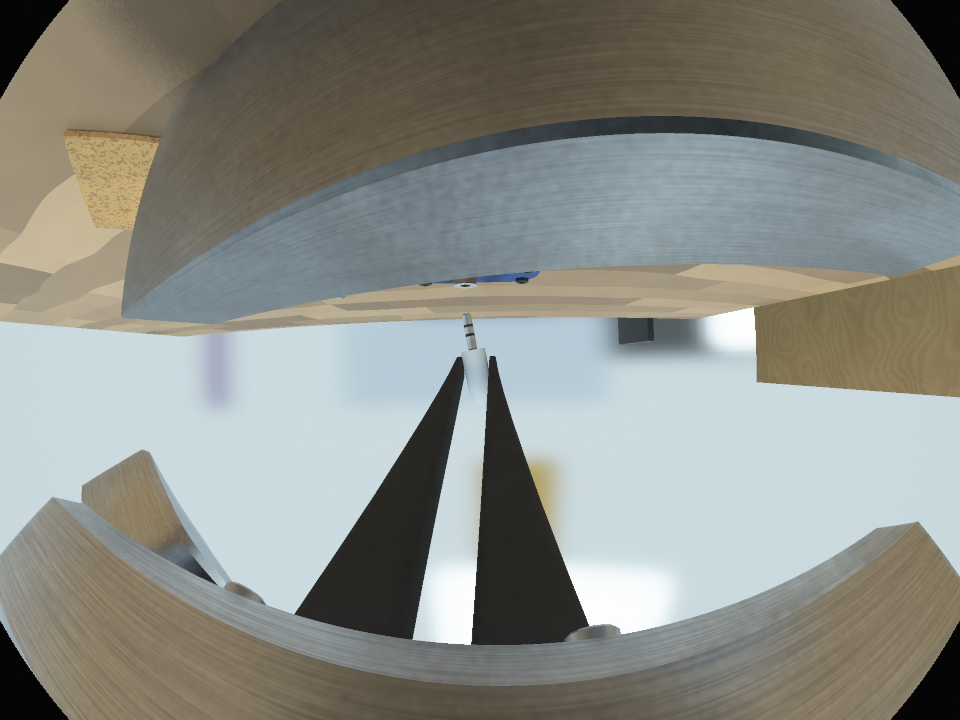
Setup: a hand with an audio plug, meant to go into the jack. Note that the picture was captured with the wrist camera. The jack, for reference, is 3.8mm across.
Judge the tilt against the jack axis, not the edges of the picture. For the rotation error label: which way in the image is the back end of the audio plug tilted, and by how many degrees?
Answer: Right, 10°
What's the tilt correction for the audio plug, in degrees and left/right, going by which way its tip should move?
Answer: 10° right
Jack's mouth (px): [465, 285]
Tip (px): [466, 313]
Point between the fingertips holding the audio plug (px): [476, 365]
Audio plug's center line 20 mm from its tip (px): [475, 365]
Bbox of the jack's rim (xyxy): [460, 284, 470, 286]
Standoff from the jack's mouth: 10.7 mm
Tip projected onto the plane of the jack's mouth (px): [465, 286]
